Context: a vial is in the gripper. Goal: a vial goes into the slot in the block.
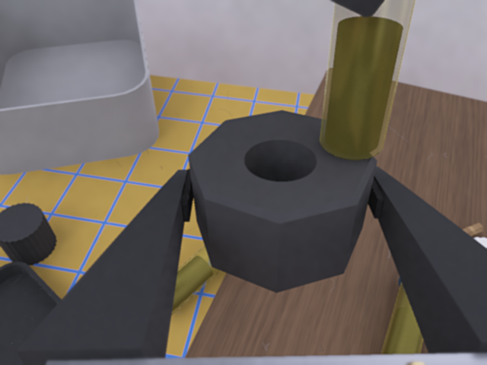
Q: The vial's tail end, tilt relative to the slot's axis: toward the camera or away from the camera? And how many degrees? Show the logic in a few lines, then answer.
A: If it were straight, the vial would be seen about 58° from end-on
It's seen about 58° from end-on
Its tail end leans 58 - 58 = 0°
So: 0°
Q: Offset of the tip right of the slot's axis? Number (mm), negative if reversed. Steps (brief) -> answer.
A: Tip at (350, 144), slot at (280, 159)
Gap along the axis ≈ 0.4 mm
Pushed straight in, it lands at (350, 145)
Its miss has a component of 68.3 px right
Scale that way ≈ 3.27 px/mm
Offset = 68.3 / 3.27 = 20.9 mm
So: 20.9
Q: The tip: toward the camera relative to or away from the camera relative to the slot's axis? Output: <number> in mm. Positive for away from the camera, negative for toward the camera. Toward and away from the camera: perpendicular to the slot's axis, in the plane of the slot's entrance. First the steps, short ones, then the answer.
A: Tip at (350, 144), slot at (280, 159)
Gap along the axis ≈ 0.4 mm
Pushed straight in, it lands at (350, 145)
Its miss has a component of 20.3 px away from the camera
Scale that way ≈ 1.81 px/mm
Offset = 20.3 / 1.81 = 11.2 mm
So: 11.2
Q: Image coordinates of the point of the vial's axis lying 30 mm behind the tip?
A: (365, 51)
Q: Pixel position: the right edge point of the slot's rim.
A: (316, 162)
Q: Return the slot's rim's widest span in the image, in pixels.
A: 73 px
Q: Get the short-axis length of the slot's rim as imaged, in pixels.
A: 42 px
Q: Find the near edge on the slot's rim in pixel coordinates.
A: (275, 181)
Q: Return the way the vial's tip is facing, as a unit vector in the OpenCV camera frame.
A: [0.02, 0.78, 0.62]
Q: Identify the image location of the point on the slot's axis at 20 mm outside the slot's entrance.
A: (282, 99)
